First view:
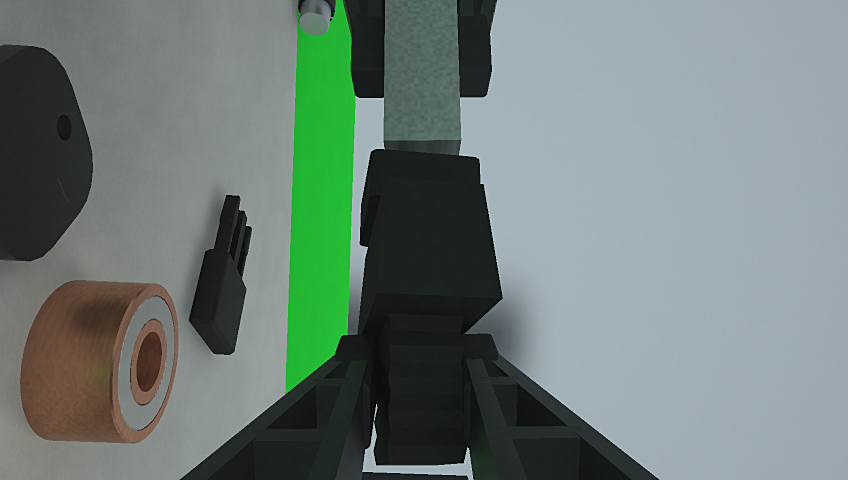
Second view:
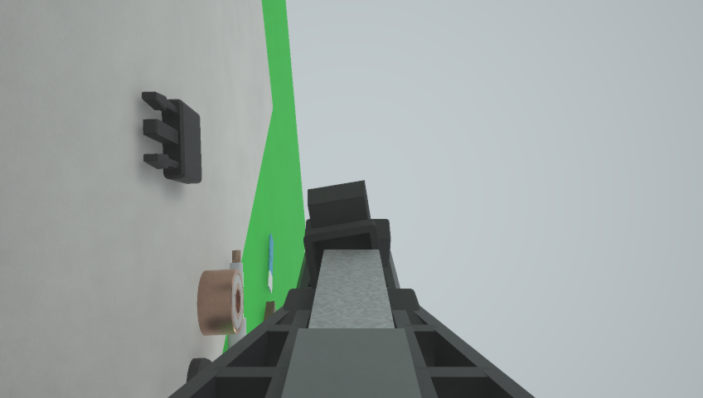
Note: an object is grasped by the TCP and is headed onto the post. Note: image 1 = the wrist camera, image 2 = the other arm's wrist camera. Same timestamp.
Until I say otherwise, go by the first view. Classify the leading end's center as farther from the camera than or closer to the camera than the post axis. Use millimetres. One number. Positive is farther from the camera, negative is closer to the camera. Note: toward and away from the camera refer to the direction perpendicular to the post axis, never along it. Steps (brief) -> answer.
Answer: The first view: leading end at (415, 183), post at (422, 163)
The second view: leading end at (346, 275), post at (351, 285)
Let g be the gap along the axis, d the offset away from the first view's camera, and s the offset to the right in the first view
s ≈ -1.5 mm
In the first view it looks 5.0 mm out along the axis: 0.91 g + 0.42 d = 5.0
In the second view it looks 3.4 mm out along the axis: 0.34 g + 0.94 d - 0.01 s = 3.4
Solving: g = 4.6 mm, d = 1.9 mm
=> 1.9

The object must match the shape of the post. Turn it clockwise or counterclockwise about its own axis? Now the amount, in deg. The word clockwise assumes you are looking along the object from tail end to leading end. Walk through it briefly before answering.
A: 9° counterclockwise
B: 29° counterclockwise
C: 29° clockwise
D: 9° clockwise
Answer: Across its leading end, its midline runs from (365, 179) to (465, 187)
Matched to the post, that would run from (365, 183) to (466, 183)
So it's rolled about 9° clockwise
=> A

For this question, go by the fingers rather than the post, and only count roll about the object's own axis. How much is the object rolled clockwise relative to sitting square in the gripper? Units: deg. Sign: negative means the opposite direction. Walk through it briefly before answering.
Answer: Across its leading end, its midline runs from (365, 179) to (465, 187)
Square in the fingers, that would run from (365, 183) to (466, 183)
So it's rolled about 9° clockwise
=> 9

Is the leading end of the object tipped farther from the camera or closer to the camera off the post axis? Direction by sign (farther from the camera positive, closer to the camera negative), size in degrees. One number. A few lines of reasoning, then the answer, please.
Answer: If it were straight, the object would be seen about 67° from end-on
It's seen about 63° from end-on
Its tail end leans 67 - 63 = 4° closer to the camera, so its leading end points farther from the camera
=> 4
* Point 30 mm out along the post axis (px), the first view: (423, 283)
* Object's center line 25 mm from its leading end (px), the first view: (416, 281)
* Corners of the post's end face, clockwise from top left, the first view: (383, 140), (461, 140), (454, 182), (388, 182)
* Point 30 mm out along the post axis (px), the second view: (351, 258)
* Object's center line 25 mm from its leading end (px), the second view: (347, 258)
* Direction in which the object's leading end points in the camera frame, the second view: [0.00, 0.10, -0.99]
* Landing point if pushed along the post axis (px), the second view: (346, 279)
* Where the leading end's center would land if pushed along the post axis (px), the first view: (415, 166)

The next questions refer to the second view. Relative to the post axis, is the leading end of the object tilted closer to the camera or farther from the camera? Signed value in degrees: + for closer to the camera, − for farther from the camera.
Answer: 4

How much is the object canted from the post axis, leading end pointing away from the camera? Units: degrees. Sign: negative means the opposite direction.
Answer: -4
